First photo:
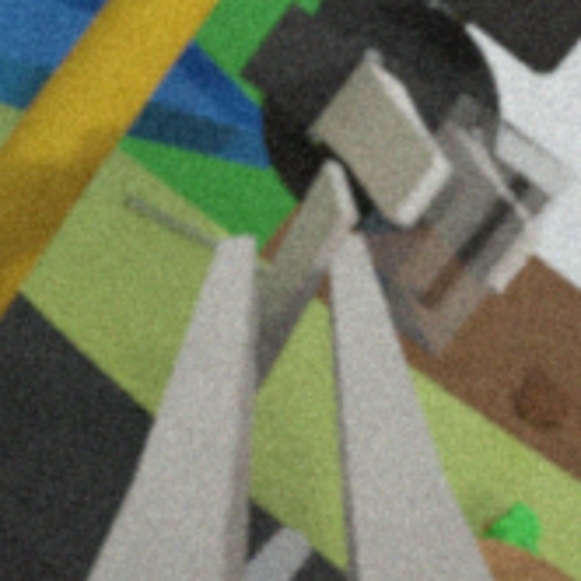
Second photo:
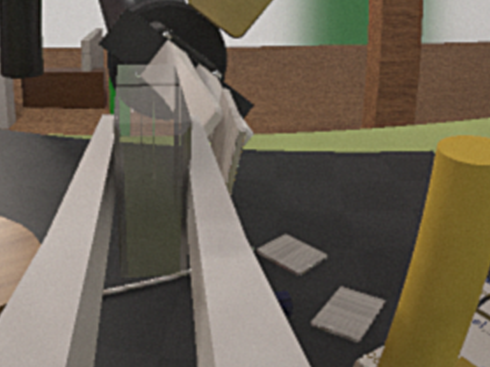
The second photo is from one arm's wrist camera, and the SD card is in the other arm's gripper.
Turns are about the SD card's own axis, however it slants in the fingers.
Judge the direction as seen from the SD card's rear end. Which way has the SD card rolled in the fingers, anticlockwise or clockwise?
Clockwise
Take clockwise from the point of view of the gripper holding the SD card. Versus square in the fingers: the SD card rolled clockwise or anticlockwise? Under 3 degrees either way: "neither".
Clockwise
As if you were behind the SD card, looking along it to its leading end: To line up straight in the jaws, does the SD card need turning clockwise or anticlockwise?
Anticlockwise
